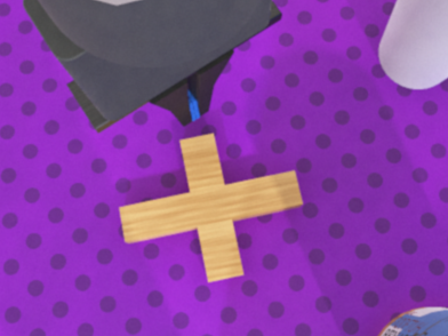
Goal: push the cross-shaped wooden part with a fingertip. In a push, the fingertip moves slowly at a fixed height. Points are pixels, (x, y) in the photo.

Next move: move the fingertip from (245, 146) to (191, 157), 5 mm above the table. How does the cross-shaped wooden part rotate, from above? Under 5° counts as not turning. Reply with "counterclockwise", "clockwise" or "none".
counterclockwise
